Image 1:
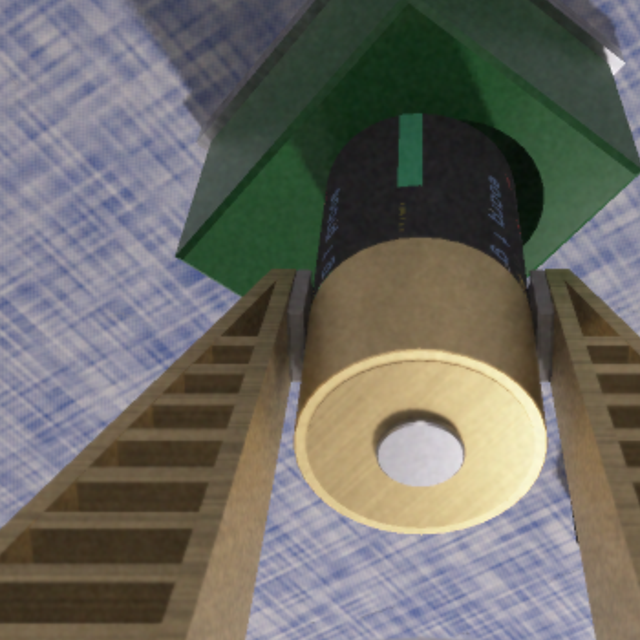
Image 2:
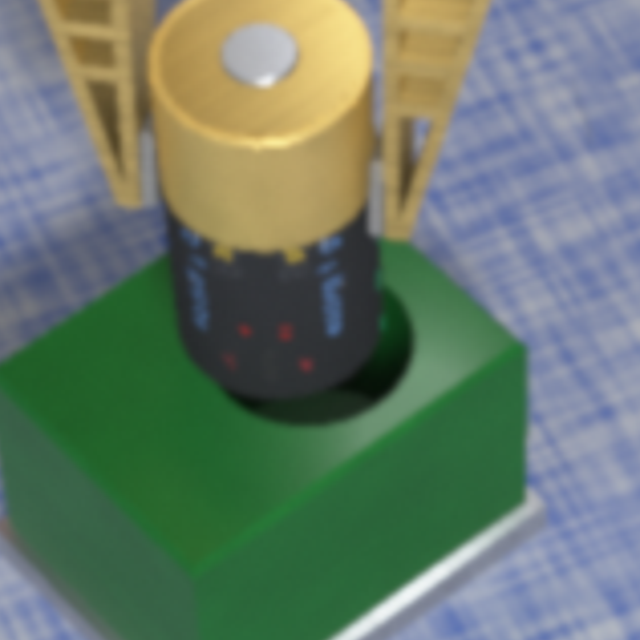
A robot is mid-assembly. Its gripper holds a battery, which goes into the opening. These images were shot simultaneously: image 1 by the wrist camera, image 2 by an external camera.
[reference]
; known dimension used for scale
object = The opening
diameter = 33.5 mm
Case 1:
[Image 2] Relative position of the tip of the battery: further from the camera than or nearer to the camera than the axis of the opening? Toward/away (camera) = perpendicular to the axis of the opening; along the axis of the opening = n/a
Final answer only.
Further
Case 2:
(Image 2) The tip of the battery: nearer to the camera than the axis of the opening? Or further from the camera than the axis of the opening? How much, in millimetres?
Further, 3.9 mm
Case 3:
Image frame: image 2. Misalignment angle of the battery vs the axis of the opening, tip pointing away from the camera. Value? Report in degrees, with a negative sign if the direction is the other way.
0.0
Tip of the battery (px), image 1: (420,194)
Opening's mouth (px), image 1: (450,201)
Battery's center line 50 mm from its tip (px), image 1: (420,390)
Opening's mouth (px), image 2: (310,343)
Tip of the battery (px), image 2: (280,317)
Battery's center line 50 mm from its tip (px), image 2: (263,108)
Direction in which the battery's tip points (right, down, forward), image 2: [0.04, 0.51, 0.86]
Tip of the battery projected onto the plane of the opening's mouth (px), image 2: (280,325)
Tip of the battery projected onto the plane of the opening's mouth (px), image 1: (420,188)
